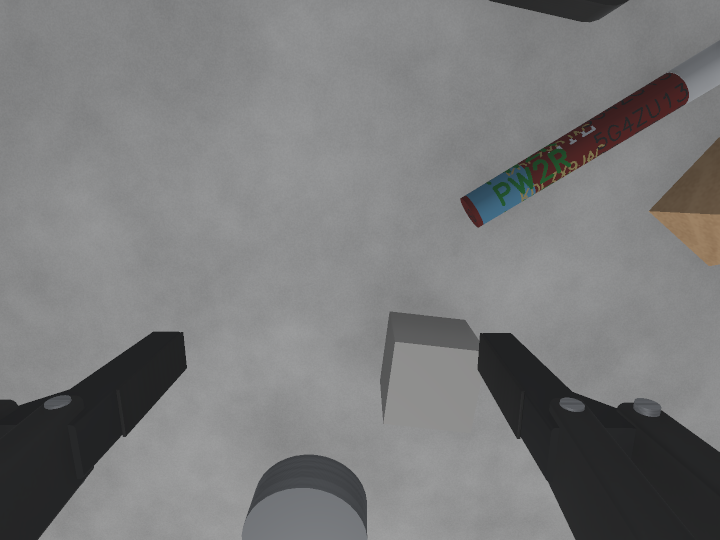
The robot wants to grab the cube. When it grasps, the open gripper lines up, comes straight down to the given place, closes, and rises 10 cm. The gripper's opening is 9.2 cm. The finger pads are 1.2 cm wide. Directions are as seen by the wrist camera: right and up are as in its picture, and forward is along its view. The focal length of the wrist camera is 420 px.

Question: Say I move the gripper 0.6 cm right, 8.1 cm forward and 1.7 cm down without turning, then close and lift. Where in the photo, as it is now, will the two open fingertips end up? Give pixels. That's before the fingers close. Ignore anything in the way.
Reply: [263, 352] and [444, 352]

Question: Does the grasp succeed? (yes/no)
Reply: no
